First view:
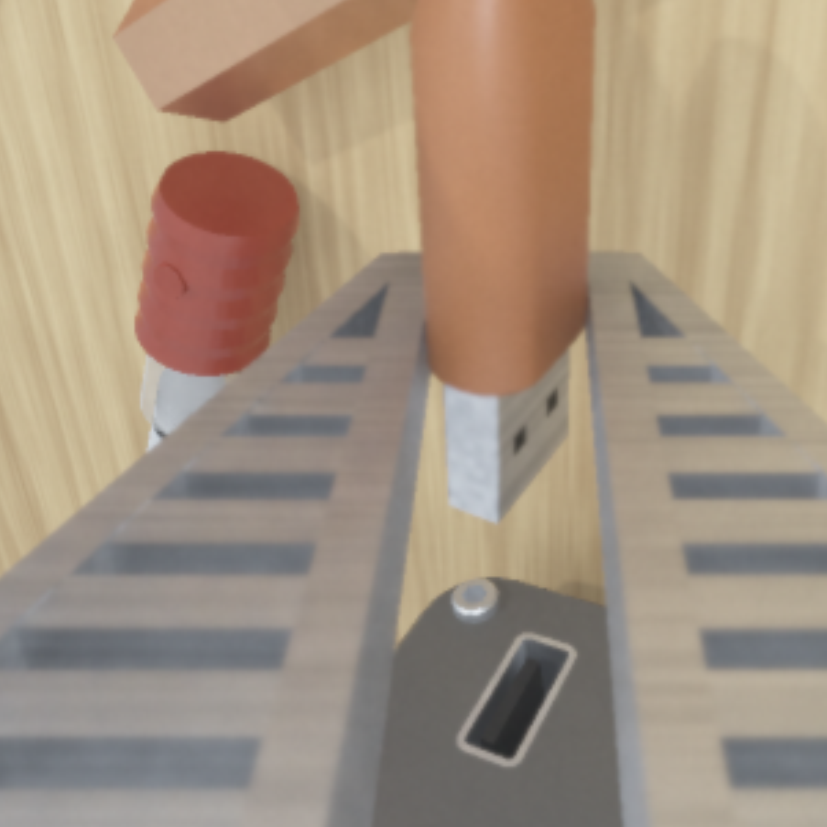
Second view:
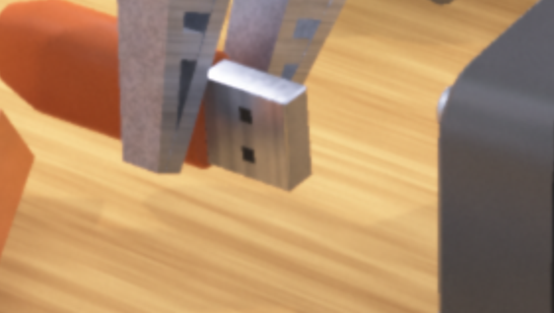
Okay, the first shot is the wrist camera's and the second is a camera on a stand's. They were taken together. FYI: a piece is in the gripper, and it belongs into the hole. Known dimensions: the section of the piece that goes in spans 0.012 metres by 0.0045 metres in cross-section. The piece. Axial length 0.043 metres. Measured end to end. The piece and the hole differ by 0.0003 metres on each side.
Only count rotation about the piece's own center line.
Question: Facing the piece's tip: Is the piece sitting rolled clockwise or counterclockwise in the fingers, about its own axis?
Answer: counterclockwise
